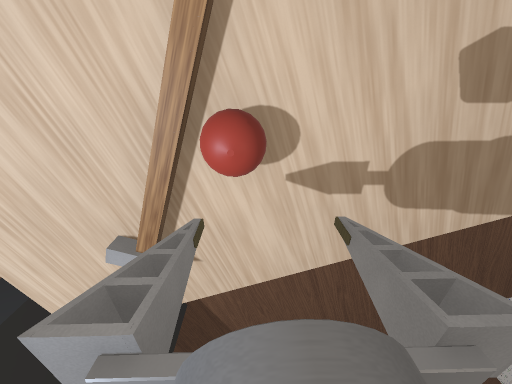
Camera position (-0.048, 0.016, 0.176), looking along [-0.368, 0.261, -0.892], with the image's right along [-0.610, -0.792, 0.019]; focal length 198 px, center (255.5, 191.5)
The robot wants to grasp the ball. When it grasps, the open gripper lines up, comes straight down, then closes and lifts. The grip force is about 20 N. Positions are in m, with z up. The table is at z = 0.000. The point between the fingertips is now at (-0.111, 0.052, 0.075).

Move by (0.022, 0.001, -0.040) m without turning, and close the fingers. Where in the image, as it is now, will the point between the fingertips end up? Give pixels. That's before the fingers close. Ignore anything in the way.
(247, 172)

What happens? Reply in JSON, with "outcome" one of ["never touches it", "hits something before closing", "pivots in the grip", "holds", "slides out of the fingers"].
{"outcome": "slides out of the fingers"}
